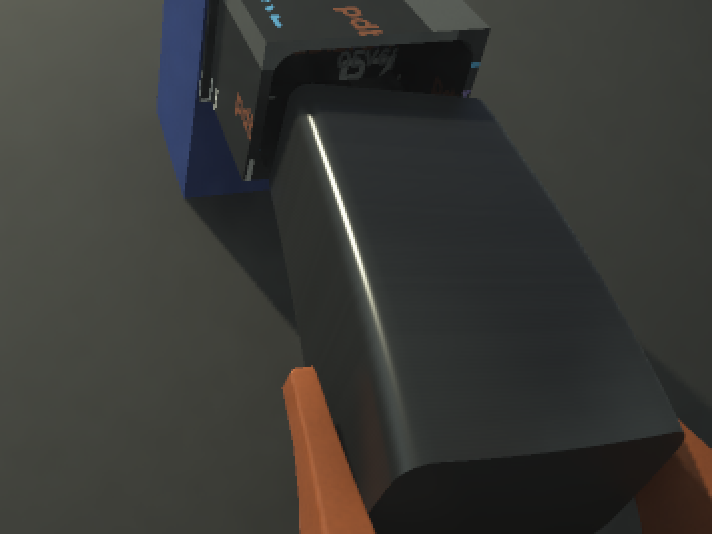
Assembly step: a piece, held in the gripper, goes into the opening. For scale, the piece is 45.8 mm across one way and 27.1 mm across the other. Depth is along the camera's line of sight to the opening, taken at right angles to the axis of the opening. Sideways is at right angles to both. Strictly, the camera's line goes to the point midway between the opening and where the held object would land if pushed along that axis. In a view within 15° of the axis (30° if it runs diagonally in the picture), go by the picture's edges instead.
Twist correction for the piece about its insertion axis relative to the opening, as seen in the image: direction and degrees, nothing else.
counterclockwise 4°
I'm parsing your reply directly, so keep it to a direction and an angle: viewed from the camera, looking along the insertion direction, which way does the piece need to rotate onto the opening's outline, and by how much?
counterclockwise 4°
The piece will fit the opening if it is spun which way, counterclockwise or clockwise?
counterclockwise
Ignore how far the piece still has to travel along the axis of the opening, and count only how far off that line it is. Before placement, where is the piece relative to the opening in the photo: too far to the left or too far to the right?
It's too far to the left.
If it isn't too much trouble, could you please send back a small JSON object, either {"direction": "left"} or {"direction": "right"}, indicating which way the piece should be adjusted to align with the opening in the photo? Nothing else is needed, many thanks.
{"direction": "right"}
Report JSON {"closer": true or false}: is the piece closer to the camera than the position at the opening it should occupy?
{"closer": false}
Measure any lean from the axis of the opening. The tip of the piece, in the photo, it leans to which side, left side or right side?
right
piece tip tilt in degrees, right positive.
4
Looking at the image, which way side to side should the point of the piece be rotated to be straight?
Left
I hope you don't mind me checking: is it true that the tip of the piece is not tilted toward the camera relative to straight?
Yes
